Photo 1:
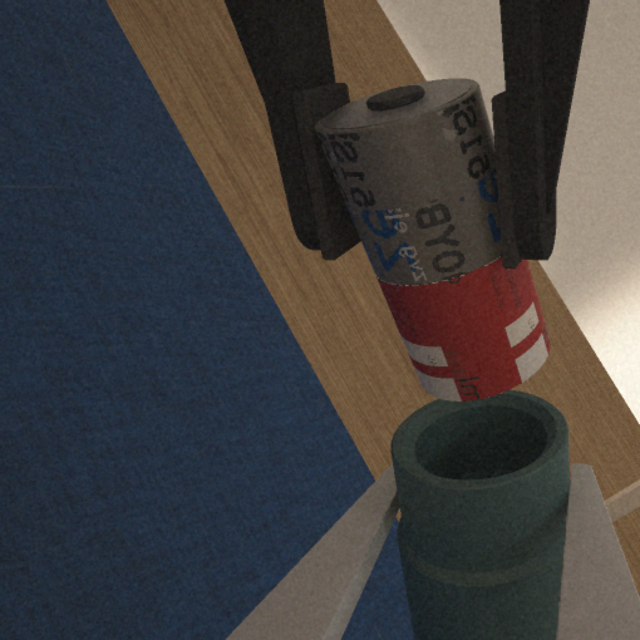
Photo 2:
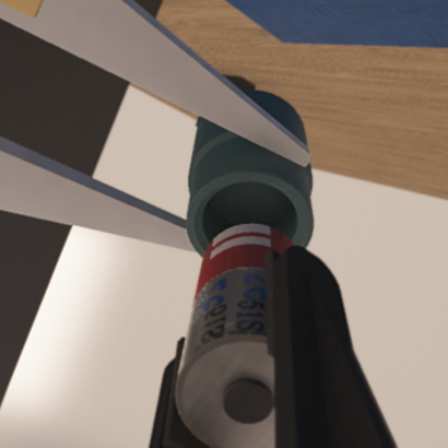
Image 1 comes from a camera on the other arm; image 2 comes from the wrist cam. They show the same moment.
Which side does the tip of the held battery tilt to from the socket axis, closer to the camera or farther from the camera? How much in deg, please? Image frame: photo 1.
farther, 5 degrees
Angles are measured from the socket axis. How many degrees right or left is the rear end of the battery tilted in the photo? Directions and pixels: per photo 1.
12° left.
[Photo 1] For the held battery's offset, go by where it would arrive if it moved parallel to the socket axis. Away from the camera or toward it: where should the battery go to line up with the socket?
Toward it
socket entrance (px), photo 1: [481, 432]
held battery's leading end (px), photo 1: [485, 359]
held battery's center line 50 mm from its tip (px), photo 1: [397, 101]
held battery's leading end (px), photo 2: [252, 270]
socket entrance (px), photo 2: [249, 226]
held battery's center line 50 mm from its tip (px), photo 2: [248, 398]
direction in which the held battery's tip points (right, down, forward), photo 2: [0.05, -0.30, 0.95]
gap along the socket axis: 15.5 mm
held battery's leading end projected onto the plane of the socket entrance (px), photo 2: [252, 234]
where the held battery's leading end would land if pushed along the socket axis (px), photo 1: [491, 427]
